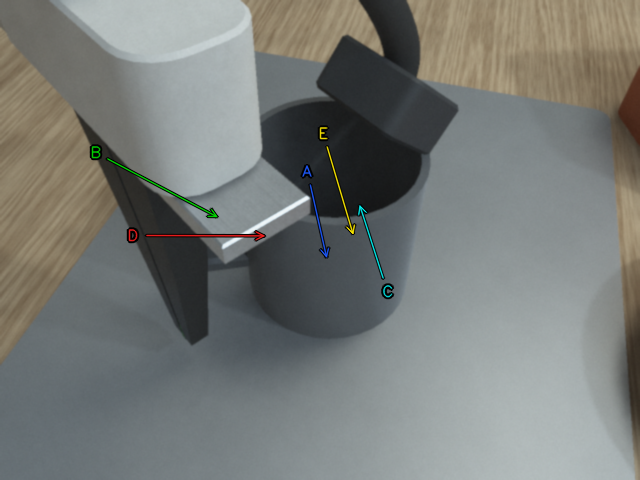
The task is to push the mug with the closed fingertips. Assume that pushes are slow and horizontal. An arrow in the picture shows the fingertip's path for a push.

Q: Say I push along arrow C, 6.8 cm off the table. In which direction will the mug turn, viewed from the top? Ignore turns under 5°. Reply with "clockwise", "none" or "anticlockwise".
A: anticlockwise
